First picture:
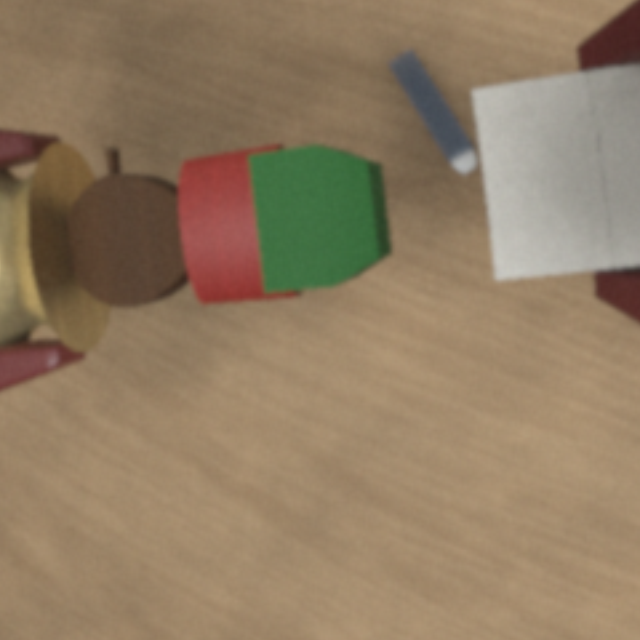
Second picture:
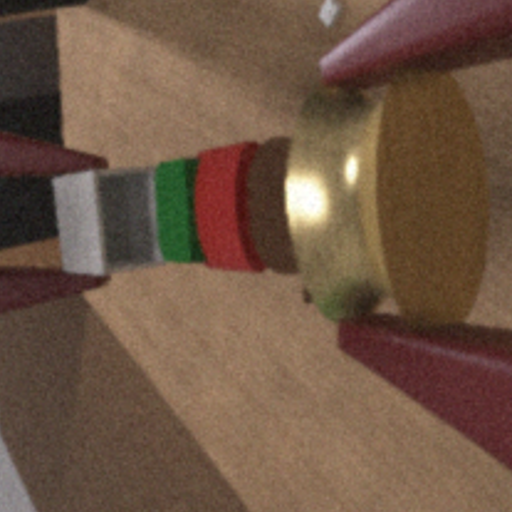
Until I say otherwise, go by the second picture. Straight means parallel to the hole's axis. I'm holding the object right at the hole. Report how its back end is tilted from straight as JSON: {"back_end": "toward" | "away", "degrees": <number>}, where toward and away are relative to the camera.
{"back_end": "toward", "degrees": 4}
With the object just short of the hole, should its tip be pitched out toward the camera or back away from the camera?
Out toward the camera
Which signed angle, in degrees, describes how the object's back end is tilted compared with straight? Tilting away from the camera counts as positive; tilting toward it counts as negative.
-4°
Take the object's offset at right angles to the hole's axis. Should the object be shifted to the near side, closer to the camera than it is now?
Yes
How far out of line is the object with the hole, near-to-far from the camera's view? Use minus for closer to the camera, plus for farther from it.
+1.2 mm
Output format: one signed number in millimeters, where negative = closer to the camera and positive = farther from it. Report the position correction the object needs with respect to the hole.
-1.2
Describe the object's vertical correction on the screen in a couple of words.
Move it down
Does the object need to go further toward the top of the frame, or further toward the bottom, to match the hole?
Further toward the bottom
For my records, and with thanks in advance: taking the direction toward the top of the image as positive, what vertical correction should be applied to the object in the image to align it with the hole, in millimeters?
-1.0 mm
